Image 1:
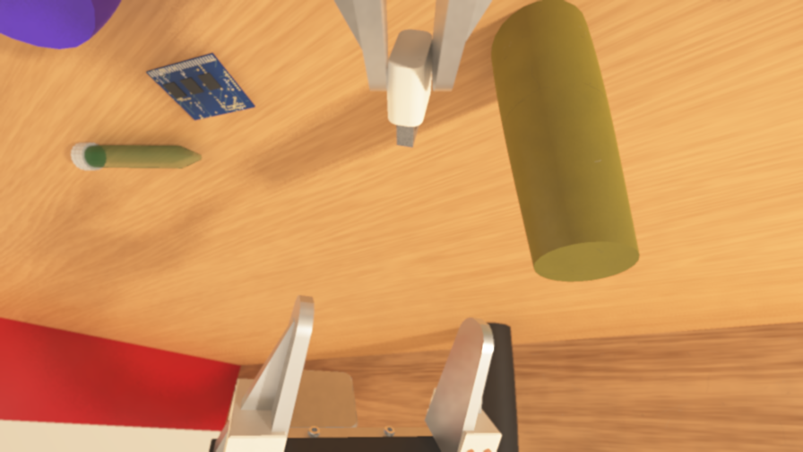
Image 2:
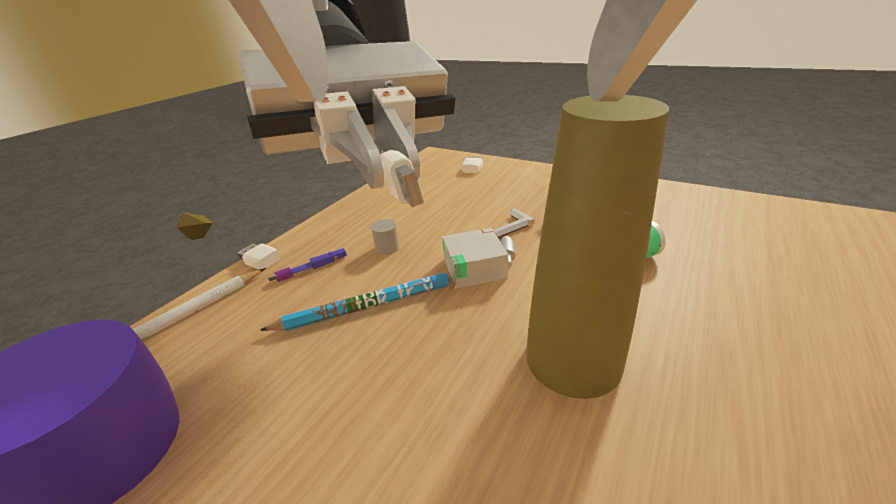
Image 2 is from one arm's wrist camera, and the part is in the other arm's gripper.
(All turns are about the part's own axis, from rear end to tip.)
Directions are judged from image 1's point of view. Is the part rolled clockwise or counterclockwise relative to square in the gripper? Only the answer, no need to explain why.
clockwise
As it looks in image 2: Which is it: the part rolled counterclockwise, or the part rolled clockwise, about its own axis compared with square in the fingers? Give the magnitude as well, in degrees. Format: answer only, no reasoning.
12 deg counterclockwise
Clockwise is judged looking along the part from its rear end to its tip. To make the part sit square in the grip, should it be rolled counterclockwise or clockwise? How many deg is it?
12 deg counterclockwise
